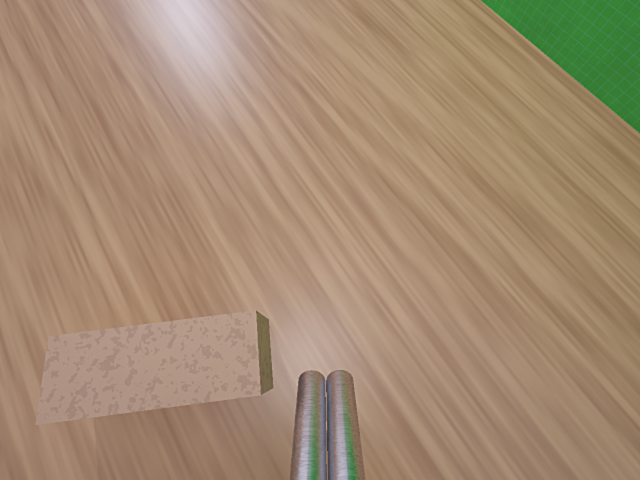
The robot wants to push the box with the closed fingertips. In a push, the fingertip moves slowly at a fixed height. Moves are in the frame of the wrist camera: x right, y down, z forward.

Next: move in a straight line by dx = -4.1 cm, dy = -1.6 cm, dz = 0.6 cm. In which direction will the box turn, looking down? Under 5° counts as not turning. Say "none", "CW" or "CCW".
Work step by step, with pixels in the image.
The push goes from (325, 382) to (216, 332).
In the image, it goes mostly left.
The center of mass is at (169, 364). Projected to the push's height, it's at (159, 364).
The push's line passes above the center of mass.
Pushing left, above the center of mass, turns it counterclockwise.
Answer: CCW
